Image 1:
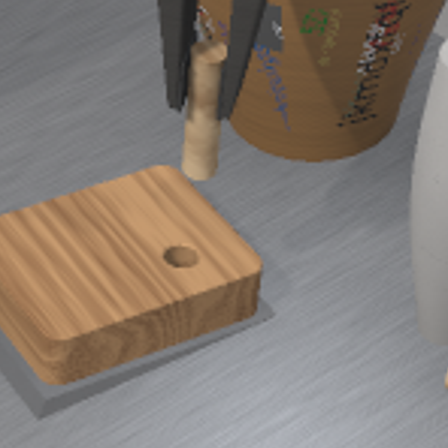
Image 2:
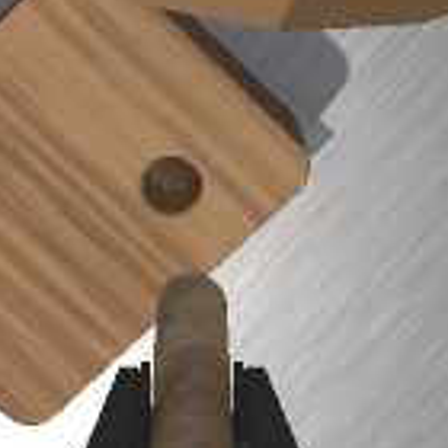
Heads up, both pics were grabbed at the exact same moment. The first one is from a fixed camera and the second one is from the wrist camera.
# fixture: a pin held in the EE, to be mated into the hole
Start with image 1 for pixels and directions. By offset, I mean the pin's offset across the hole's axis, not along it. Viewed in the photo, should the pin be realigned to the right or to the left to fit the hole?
Left

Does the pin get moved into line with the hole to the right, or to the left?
left

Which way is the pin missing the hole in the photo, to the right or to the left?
It's missing it to the right.

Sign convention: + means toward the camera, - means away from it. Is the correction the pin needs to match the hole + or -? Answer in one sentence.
The correction is -.

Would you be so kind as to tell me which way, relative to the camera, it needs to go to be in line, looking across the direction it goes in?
Away from the camera

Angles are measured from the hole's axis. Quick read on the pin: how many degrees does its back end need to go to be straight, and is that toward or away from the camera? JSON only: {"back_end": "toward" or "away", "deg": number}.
{"back_end": "away", "deg": 3.8}
